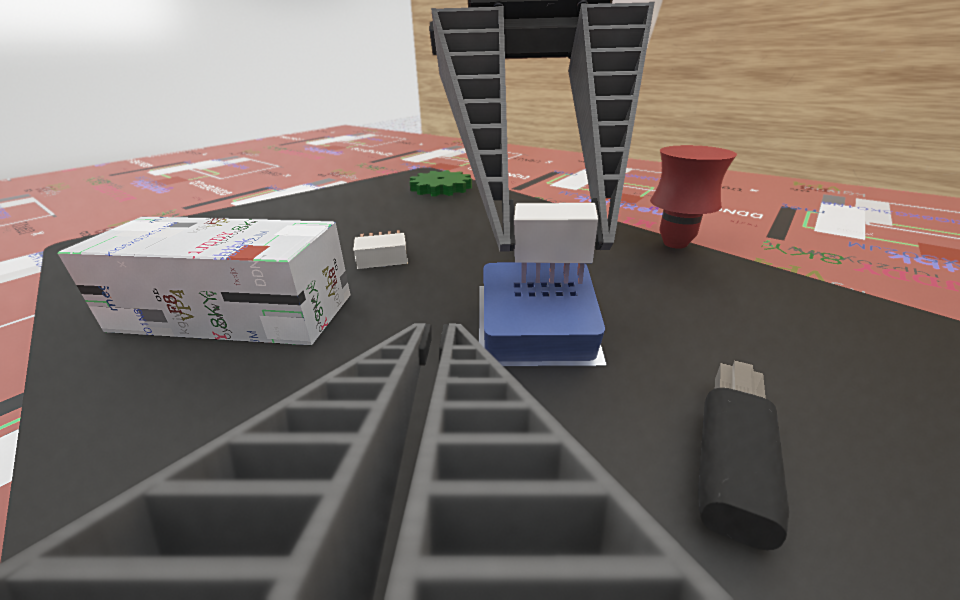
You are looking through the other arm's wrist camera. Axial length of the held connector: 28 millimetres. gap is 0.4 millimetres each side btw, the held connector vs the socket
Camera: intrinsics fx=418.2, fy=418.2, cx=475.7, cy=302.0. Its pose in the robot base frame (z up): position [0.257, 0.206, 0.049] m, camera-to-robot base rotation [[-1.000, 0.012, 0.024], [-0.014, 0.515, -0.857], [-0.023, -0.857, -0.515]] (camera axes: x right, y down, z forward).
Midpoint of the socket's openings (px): (545, 289)
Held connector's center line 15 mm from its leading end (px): (553, 243)
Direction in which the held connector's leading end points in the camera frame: [0.07, 0.77, 0.64]
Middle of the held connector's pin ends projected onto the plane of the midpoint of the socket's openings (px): (550, 285)
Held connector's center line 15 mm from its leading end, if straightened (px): (556, 245)
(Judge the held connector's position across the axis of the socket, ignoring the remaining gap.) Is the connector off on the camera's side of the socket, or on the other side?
the other side
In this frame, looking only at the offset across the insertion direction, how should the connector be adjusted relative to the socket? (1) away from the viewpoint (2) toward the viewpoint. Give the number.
2
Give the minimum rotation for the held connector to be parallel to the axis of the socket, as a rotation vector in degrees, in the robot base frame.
[-4, -3, 1]
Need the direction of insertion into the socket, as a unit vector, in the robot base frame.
[0.00, -0.23, -0.97]
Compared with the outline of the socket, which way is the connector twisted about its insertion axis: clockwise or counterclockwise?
It's twisted clockwise.
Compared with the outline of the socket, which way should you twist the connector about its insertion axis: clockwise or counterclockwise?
Twist it counterclockwise.
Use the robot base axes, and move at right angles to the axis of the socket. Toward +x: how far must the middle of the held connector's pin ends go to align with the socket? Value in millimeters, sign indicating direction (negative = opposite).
+2
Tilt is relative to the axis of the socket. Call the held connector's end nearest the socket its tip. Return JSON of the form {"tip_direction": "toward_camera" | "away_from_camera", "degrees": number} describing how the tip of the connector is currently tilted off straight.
{"tip_direction": "toward_camera", "degrees": 4}
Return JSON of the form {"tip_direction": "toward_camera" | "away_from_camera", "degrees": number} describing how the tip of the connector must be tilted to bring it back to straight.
{"tip_direction": "away_from_camera", "degrees": 4}
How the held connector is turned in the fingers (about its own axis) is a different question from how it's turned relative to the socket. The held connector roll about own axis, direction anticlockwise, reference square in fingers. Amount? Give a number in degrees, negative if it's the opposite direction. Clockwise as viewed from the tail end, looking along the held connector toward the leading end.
-7
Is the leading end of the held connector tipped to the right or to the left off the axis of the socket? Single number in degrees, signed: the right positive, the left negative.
+3
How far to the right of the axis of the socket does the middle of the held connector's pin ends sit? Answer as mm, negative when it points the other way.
+2
